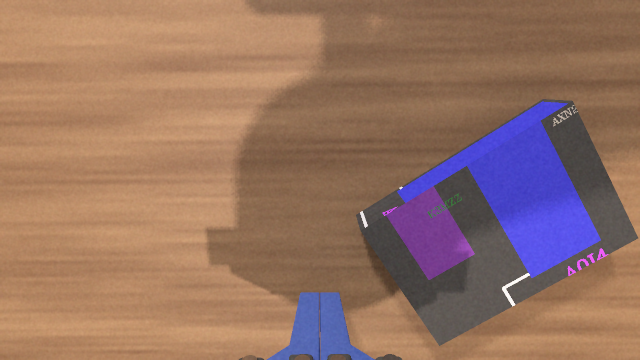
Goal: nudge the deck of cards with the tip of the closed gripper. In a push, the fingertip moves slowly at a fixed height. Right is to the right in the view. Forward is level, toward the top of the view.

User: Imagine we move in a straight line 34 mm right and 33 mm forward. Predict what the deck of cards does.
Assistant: It slides, and turns clockwise by about 15° (seen from above).

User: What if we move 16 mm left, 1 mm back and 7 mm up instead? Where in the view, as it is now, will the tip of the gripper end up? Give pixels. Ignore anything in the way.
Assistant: (276, 319)

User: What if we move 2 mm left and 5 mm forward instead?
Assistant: (313, 295)

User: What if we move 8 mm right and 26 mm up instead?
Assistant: (343, 353)
